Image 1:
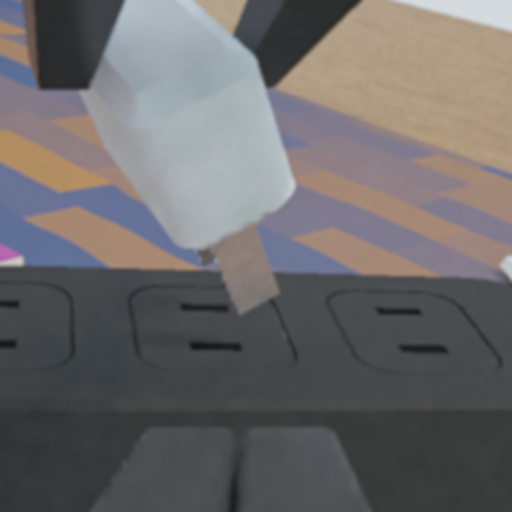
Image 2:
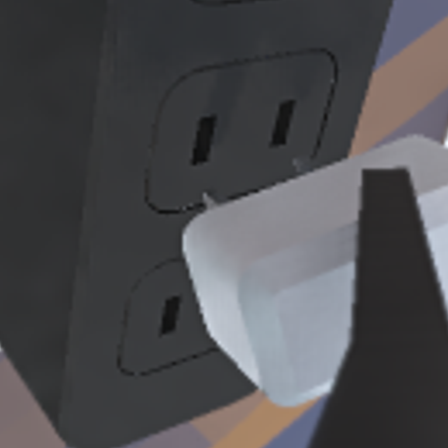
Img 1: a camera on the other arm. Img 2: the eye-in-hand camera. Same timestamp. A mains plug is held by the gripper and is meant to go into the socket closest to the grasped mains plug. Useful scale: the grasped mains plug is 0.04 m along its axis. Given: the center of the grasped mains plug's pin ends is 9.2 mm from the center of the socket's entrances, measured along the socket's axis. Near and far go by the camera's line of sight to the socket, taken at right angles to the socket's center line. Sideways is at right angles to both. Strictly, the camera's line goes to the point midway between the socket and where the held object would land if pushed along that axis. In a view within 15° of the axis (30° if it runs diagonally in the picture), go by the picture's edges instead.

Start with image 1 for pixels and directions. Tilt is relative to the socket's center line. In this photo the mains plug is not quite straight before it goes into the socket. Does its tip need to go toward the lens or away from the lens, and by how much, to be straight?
Toward the lens, 20°

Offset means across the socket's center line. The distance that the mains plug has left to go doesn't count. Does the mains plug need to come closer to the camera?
No.

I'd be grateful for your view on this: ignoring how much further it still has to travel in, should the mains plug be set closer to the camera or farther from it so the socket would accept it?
farther

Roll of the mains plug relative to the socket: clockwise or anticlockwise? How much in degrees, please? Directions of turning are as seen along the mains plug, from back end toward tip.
Anticlockwise, 14°

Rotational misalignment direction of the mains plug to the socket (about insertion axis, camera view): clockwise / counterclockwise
counterclockwise

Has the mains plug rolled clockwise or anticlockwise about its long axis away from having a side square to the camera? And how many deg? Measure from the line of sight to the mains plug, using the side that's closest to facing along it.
Anticlockwise, 11°

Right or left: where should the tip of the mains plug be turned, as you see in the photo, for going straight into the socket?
left

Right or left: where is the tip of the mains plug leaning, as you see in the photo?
right

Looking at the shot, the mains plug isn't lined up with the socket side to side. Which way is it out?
Right

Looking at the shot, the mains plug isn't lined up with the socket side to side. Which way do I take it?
Left

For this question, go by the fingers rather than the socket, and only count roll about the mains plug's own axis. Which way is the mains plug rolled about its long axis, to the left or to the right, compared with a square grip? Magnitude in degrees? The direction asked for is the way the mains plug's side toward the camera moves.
Left, 3°
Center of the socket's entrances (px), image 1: (210, 326)
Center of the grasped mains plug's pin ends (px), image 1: (239, 278)
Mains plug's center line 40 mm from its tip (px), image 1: (139, 25)
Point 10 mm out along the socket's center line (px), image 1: (215, 263)
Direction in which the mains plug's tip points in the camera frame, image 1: [0.26, 0.63, 0.73]
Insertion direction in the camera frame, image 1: [-0.11, 0.86, 0.49]
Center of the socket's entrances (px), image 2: (244, 131)
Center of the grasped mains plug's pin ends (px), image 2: (259, 195)
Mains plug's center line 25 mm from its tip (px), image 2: (341, 250)
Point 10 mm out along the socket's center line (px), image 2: (287, 175)
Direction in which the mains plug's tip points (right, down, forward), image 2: [-0.43, -0.28, 0.86]
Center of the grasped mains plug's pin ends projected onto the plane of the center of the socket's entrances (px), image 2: (220, 154)
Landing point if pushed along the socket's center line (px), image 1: (233, 336)
